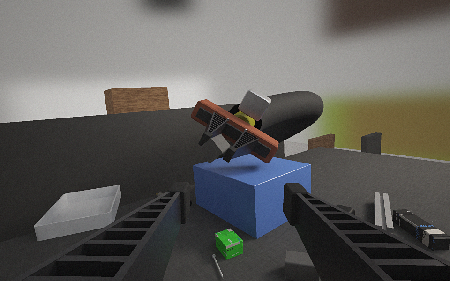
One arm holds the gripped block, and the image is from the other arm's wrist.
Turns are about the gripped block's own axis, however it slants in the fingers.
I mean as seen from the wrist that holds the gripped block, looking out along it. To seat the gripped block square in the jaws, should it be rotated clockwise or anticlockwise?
clockwise
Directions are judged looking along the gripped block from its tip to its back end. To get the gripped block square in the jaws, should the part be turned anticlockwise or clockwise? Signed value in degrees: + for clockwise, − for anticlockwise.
-19
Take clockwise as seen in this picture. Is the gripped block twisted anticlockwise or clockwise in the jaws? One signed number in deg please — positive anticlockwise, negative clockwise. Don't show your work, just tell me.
-19
